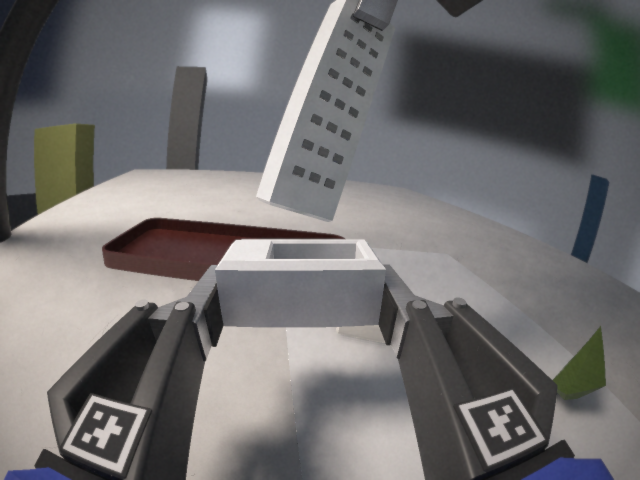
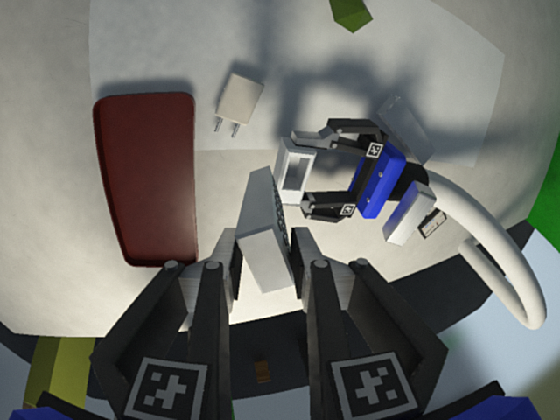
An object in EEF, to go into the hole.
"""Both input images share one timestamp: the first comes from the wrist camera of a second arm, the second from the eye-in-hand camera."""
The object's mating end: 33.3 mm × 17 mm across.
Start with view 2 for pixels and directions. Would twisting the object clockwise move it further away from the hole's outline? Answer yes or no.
No
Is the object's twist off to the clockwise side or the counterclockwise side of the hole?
counterclockwise
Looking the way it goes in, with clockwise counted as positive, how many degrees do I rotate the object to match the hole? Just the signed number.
+27
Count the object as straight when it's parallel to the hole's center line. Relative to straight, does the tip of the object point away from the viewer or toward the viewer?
away
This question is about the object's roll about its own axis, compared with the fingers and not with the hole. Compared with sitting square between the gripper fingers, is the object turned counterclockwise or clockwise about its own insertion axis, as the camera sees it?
Counterclockwise
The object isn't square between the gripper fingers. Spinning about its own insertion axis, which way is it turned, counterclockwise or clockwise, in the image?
counterclockwise
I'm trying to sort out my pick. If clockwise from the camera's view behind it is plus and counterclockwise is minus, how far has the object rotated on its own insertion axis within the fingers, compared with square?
-18°
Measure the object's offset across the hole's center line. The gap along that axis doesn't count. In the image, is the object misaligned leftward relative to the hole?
Yes
